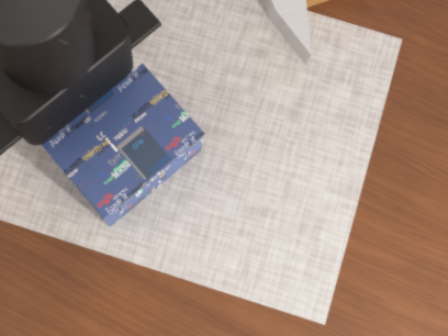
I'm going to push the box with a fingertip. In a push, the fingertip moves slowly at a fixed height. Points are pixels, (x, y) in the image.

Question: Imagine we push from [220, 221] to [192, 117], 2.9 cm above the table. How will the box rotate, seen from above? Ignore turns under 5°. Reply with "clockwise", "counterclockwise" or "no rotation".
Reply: counterclockwise
